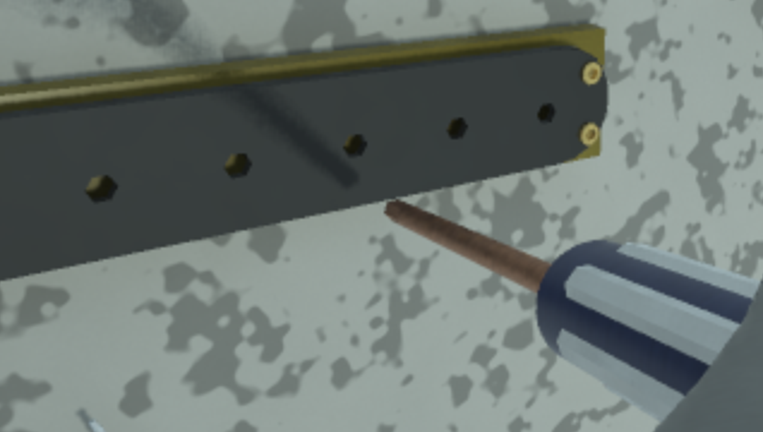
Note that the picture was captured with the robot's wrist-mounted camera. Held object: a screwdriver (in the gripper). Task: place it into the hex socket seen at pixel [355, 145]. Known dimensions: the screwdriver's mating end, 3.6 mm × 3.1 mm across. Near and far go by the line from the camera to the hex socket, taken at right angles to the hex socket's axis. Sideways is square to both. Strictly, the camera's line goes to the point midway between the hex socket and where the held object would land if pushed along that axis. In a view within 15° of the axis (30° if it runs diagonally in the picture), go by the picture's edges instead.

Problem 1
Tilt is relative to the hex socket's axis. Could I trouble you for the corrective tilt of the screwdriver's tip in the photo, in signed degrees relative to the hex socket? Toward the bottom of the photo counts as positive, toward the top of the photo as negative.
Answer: -2°
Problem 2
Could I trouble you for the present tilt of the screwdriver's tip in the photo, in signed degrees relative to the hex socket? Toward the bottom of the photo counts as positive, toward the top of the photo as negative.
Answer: +2°
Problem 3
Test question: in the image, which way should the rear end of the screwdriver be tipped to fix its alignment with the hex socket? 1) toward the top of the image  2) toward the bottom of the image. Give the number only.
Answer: 2
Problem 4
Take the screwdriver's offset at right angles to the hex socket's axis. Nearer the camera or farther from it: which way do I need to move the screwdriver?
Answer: Nearer the camera.
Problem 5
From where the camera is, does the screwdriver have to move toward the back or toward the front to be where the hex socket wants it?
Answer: front
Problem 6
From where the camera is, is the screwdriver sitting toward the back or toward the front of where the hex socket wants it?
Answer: back
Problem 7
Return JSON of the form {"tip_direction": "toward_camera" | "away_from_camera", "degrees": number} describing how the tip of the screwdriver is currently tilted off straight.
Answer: {"tip_direction": "away_from_camera", "degrees": 21}
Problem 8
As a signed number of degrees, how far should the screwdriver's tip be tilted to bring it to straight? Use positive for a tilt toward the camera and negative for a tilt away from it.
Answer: +21°
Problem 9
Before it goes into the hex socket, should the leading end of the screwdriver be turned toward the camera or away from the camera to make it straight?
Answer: toward
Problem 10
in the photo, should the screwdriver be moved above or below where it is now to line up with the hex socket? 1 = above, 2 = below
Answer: 1
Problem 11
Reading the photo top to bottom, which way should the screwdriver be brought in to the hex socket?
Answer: Toward the top
